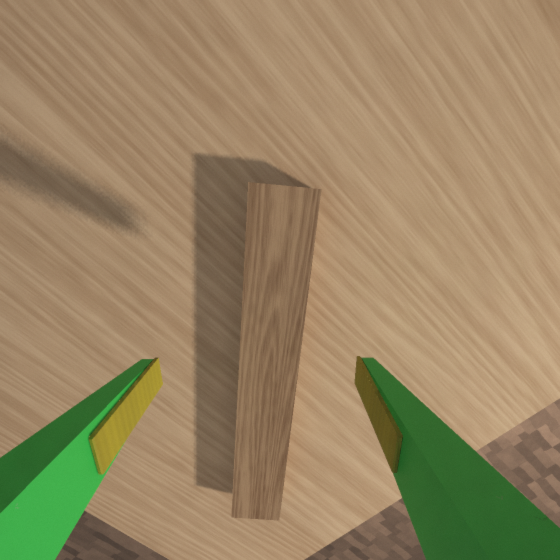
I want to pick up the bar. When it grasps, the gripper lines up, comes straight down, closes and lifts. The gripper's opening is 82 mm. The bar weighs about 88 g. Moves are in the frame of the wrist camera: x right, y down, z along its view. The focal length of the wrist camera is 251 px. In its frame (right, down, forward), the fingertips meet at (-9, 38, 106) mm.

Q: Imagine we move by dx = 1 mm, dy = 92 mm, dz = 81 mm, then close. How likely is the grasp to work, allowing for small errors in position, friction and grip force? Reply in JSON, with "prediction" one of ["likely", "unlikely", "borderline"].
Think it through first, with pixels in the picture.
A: Open fingertips: (214, 455) and (324, 454)
Their height above the table: 8 mm
Way in: clear.
The fingers overlap it by 8 mm from their tips.
Width at the pads: 37 mm
Once gripped, the pads press on it head-on.
Weight: about 88 g
Center of mass: (267, 379), 67 mm horizontally from the middle of where it's gripped
The pads can hold that.
Answer: {"prediction": "likely"}

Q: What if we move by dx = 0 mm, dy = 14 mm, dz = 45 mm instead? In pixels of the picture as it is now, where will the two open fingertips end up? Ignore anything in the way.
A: (196, 367) and (332, 366)

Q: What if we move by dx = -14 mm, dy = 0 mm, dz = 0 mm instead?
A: (128, 370) and (321, 369)

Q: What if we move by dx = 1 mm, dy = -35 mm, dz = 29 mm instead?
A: (188, 287) and (340, 285)

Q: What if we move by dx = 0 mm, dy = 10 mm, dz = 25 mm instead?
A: (184, 372) and (340, 372)

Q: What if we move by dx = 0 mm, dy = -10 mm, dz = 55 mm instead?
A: (201, 323) and (329, 322)

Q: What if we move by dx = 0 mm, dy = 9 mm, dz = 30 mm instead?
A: (187, 367) and (338, 366)

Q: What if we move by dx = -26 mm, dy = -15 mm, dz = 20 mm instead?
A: (128, 326) and (291, 325)
